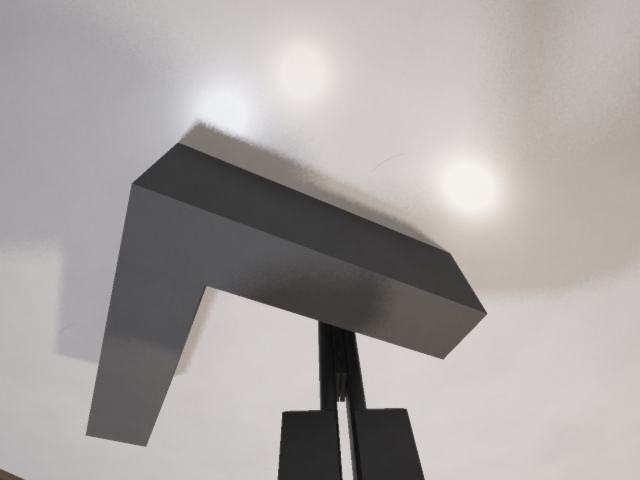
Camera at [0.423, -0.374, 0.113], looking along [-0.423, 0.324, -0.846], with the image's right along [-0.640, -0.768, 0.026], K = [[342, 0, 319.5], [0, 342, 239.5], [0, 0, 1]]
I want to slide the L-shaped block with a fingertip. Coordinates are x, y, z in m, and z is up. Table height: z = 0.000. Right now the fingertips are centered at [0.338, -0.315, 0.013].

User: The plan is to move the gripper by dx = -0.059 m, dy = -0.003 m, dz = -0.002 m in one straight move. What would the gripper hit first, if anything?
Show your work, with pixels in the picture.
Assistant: Path of the gripper's tip: [334, 322] to [416, 383]
Height above the table: 0.013 m to 0.012 m
Nothing is in the way.
Answer: Nothing
